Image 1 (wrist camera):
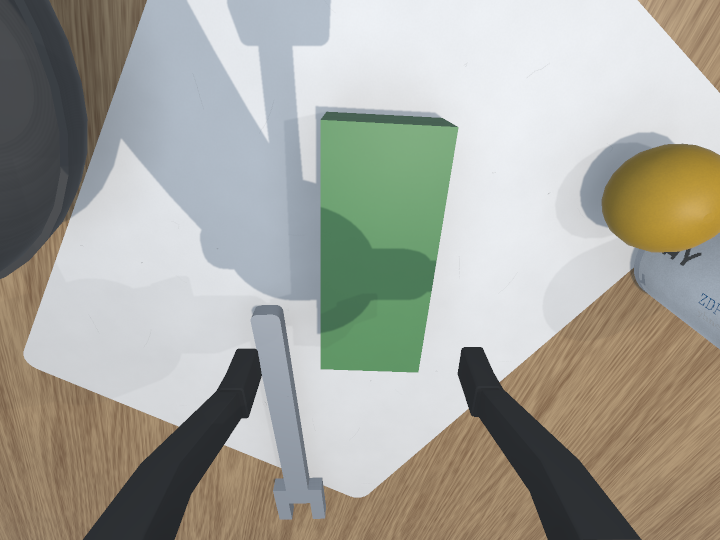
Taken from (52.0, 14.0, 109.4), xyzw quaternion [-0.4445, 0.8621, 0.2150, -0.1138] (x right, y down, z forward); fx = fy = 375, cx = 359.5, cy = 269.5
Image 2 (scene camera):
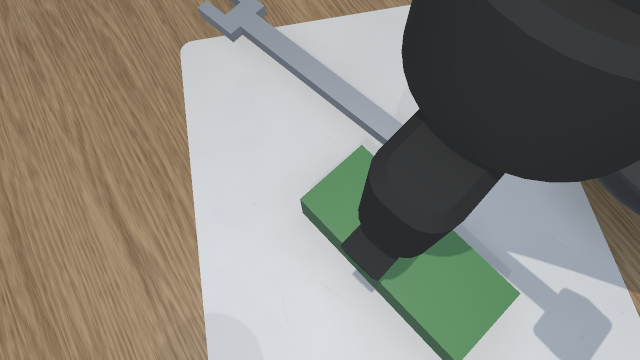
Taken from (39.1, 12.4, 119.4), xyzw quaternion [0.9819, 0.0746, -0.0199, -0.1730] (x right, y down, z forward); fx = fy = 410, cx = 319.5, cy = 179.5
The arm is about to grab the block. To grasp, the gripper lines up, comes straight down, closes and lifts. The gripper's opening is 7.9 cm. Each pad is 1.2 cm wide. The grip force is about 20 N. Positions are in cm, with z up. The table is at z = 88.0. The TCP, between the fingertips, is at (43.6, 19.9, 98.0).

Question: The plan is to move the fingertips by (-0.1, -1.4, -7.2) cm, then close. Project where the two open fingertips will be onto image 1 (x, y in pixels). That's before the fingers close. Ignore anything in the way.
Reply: (310, 263) and (451, 262)

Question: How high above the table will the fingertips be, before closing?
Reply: 2.8 cm

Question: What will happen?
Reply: It's held firmly, and lifts cleanly.

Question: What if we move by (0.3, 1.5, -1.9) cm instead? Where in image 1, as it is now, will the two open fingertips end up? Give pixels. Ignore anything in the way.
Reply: (240, 343) and (416, 342)

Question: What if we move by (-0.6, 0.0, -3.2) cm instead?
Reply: (284, 324) and (449, 323)

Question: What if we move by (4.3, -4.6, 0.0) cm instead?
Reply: (274, 215) and (521, 214)

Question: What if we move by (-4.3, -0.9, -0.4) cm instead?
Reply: (344, 408) and (522, 407)

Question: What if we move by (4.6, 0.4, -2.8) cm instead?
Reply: (192, 251) and (381, 250)

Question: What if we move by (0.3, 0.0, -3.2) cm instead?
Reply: (270, 311) and (439, 310)

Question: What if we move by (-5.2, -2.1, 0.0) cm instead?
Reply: (378, 415) and (559, 413)

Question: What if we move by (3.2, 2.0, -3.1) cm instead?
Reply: (194, 290) and (369, 289)
